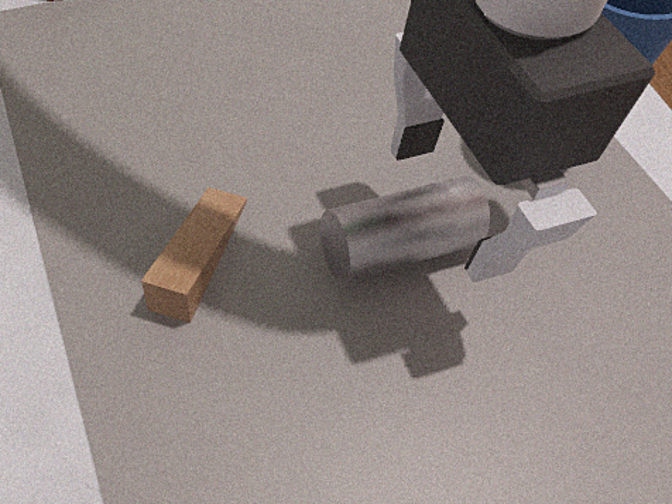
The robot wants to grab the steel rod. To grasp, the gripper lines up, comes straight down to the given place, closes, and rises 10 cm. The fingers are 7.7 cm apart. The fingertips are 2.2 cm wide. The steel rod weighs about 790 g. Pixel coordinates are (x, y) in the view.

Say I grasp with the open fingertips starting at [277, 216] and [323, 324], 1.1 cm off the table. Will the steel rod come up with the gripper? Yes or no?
No
